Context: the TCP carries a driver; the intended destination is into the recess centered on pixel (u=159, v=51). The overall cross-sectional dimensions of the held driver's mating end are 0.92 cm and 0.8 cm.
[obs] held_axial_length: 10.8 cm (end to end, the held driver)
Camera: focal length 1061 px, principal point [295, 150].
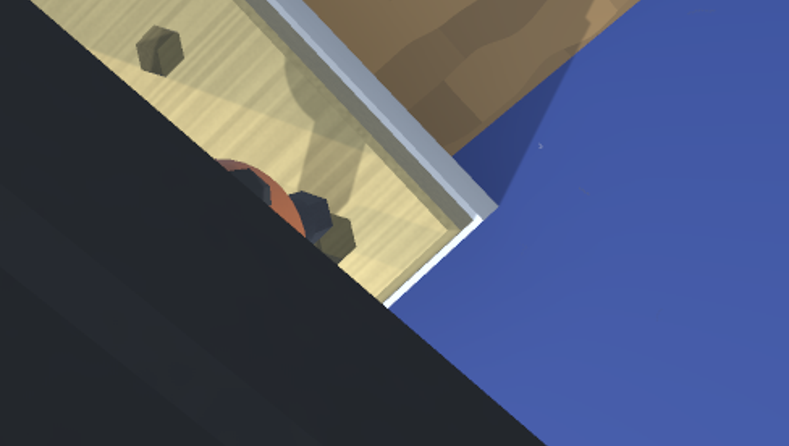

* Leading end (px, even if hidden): [309, 216]
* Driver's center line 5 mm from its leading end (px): [299, 220]
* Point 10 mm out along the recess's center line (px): [139, 45]
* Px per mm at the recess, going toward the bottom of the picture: 5.6
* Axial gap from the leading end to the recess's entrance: 4.3 mm
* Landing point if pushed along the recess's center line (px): [314, 215]
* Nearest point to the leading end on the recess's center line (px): [151, 48]
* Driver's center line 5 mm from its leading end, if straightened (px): [302, 218]

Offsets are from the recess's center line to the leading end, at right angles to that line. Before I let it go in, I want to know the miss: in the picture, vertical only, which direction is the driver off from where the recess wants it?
Down

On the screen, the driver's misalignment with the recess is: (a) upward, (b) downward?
(b) downward

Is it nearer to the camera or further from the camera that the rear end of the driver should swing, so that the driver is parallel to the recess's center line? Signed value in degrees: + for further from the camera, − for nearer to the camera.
-7

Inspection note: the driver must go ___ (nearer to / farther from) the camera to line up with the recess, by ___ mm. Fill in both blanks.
Farther from, 31.4 mm

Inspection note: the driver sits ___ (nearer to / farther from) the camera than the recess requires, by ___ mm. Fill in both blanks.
Nearer to, 31.4 mm
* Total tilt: 8°
